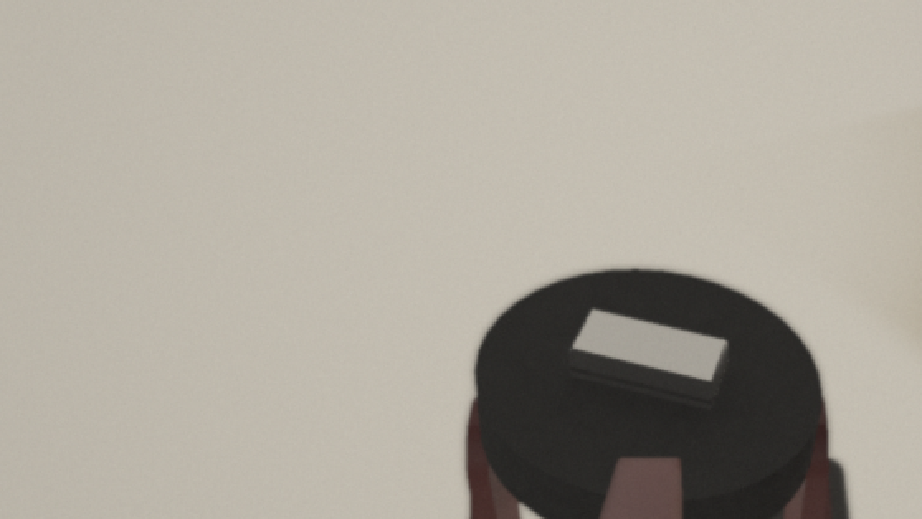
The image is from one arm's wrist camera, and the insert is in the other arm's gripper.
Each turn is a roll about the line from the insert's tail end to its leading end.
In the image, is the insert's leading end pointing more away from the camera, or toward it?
toward
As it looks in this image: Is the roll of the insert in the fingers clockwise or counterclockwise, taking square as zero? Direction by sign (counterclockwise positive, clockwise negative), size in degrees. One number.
-16
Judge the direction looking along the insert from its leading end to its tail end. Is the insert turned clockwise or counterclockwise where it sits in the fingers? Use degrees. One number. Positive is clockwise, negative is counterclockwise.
16
